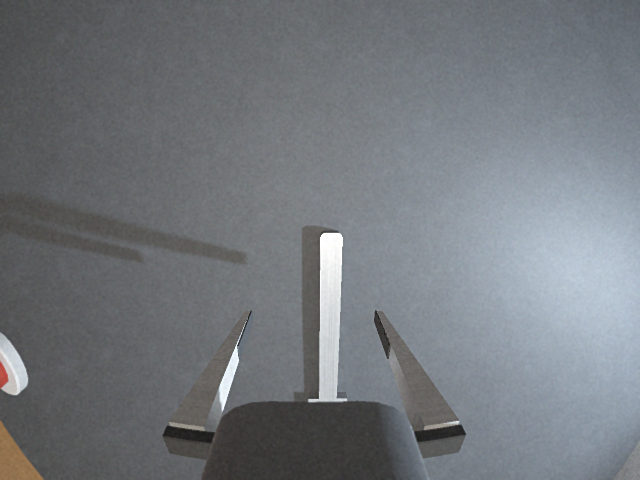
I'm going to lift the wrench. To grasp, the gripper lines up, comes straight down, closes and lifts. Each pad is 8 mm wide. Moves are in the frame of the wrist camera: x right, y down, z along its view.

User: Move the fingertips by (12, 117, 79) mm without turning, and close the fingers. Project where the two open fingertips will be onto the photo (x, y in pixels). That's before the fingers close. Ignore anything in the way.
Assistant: (290, 420) and (367, 419)

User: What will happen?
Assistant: It's held firmly, and lifts cleanly.
